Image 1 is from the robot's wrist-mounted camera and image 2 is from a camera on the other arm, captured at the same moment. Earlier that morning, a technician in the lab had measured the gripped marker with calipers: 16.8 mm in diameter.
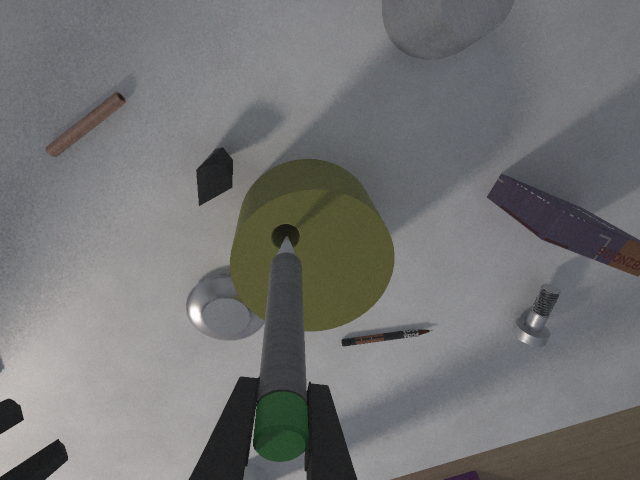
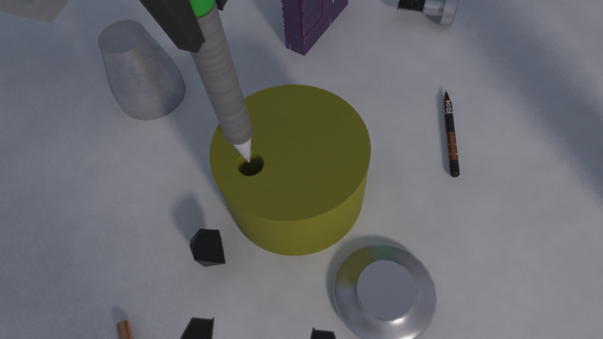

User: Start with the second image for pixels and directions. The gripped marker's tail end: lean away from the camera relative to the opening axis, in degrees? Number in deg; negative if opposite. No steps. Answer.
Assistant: -1.5
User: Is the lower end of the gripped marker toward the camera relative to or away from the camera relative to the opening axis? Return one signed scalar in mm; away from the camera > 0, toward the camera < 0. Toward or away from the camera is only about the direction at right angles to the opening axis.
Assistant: 1
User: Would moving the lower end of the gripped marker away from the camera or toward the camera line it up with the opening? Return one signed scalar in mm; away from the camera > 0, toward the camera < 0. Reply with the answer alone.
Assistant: -1
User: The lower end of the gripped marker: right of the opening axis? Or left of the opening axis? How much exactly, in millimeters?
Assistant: 0 mm
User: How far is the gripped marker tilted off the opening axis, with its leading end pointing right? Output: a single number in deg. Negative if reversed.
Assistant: 1.0
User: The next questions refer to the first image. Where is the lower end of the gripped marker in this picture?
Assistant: (286, 237)
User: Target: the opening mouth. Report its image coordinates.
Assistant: (286, 237)
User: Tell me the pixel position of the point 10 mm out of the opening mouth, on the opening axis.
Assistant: (286, 244)
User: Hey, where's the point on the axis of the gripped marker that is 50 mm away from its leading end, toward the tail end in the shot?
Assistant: (285, 282)
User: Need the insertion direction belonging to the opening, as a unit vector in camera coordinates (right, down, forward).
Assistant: [-0.09, -0.46, 0.88]
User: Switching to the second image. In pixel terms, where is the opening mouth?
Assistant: (250, 163)
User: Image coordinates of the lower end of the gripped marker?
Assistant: (248, 161)
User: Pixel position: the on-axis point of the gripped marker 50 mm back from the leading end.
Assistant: (233, 116)
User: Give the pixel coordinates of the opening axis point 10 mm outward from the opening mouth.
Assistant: (247, 155)
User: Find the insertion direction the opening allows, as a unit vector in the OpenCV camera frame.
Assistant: [0.05, 0.49, 0.87]
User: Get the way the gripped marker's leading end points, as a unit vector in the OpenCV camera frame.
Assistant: [0.06, 0.47, 0.88]
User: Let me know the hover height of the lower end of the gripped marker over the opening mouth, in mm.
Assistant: 2 mm
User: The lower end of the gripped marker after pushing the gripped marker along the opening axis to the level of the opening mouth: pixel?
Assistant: (249, 162)
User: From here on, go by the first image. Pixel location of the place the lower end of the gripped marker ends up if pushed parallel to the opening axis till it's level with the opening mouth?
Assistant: (286, 235)
